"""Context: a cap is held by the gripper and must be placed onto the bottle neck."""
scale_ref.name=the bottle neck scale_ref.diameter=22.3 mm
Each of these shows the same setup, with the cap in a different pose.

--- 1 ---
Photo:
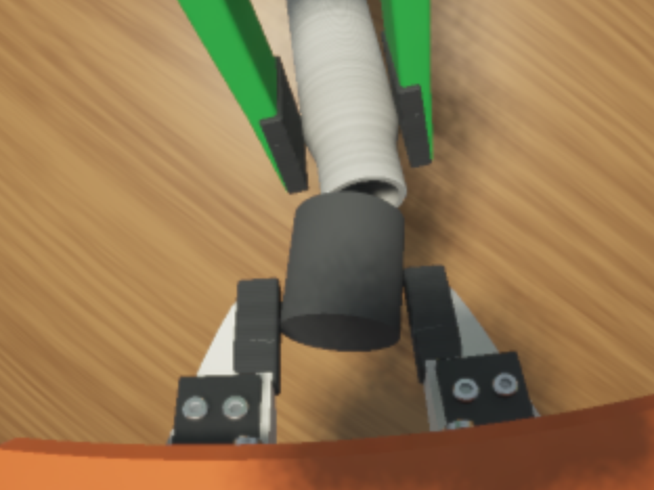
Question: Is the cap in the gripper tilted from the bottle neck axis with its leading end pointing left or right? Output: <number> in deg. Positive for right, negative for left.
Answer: 13

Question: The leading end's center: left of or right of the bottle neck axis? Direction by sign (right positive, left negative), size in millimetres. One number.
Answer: -4.8

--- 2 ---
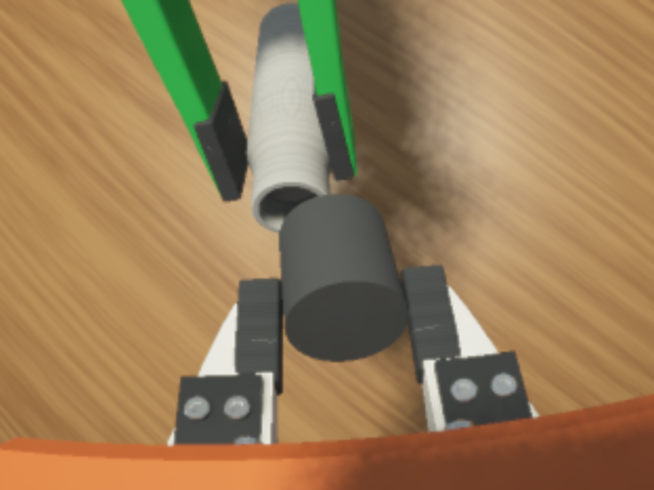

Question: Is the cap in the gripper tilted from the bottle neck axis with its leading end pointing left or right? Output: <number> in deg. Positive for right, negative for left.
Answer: -3

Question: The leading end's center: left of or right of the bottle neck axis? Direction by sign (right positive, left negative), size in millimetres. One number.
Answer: 10.8

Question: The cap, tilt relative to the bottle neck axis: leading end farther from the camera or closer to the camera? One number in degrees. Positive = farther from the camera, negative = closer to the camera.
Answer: 8

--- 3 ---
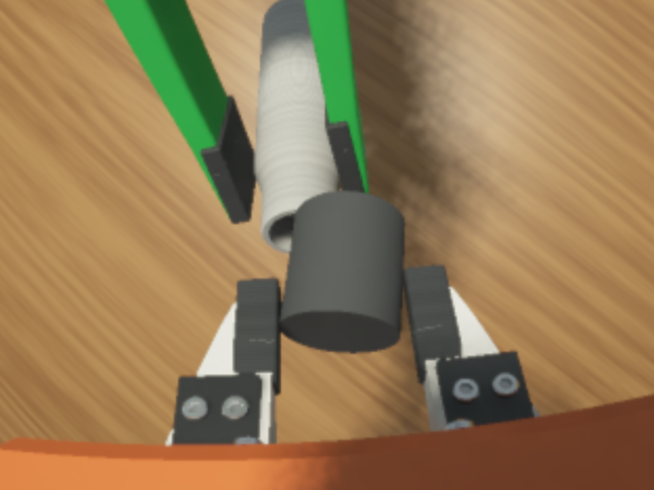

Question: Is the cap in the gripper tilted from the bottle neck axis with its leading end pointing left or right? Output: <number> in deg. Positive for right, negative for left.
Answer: 9

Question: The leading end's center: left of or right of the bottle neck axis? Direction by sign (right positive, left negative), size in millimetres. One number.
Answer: 12.8

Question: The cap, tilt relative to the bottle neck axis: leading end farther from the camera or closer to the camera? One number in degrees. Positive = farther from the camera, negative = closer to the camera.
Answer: -6

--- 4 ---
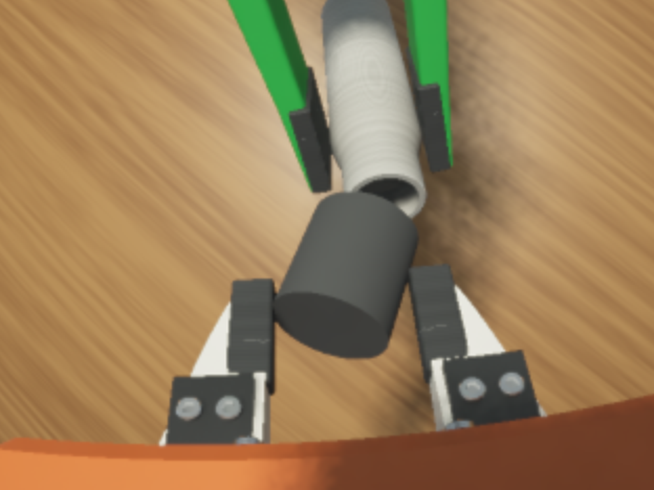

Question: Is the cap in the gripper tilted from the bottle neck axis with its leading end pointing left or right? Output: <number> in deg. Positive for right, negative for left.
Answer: 21

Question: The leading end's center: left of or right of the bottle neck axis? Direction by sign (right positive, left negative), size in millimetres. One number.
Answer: -6.2

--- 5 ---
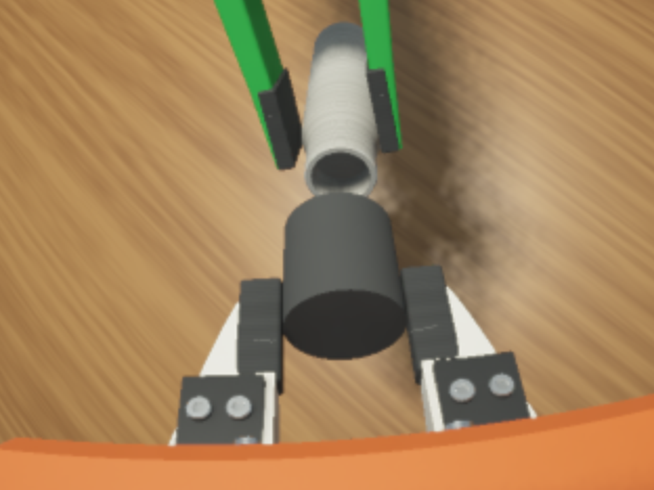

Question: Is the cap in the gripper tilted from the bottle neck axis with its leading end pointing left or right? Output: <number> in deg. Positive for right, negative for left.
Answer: -4

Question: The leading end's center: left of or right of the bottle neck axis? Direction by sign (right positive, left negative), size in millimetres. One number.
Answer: -0.4

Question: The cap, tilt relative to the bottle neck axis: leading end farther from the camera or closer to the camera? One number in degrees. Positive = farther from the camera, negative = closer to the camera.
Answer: -5
